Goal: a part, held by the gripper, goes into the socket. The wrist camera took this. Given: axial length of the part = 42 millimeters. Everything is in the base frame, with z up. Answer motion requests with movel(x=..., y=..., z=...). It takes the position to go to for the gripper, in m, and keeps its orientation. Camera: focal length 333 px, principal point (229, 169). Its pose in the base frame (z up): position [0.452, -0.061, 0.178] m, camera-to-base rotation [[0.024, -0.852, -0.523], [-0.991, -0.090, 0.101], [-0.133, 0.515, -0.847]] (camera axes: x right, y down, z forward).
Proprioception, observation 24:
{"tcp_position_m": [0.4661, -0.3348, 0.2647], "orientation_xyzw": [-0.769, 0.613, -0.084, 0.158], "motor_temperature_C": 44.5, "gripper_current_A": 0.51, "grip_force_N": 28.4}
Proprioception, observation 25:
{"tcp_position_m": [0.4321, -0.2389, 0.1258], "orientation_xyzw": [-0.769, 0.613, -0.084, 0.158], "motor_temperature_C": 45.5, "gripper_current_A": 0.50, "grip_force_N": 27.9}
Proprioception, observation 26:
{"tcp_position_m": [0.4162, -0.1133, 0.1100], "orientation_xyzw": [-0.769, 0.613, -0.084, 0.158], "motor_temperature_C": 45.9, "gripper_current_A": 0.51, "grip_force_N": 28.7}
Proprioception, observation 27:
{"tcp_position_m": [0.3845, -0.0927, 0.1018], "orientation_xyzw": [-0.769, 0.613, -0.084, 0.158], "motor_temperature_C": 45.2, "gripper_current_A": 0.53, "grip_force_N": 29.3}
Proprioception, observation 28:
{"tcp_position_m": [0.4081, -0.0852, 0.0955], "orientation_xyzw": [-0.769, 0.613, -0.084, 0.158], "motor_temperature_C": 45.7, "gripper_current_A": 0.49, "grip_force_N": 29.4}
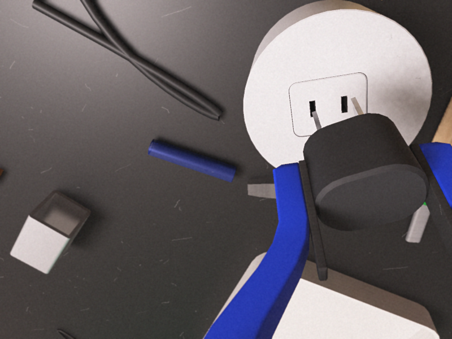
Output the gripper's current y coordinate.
-0.0852 m
